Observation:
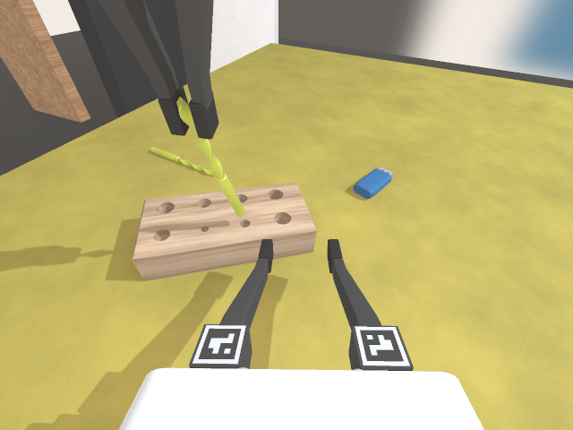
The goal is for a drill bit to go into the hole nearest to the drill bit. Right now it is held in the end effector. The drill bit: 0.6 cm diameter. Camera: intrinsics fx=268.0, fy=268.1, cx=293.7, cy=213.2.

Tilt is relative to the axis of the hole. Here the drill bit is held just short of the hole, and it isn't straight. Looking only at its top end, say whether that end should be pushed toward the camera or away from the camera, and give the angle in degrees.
Away from the camera, 11°

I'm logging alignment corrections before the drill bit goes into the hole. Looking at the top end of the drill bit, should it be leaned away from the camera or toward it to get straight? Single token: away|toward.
away

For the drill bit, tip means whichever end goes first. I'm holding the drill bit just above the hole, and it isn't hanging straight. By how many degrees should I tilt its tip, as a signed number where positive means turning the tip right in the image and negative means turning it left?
-13°

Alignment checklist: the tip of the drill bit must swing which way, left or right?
left

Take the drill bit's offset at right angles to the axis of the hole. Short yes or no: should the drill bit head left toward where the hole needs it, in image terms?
No

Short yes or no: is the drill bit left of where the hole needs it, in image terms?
Yes

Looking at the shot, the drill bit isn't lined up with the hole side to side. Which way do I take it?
Right
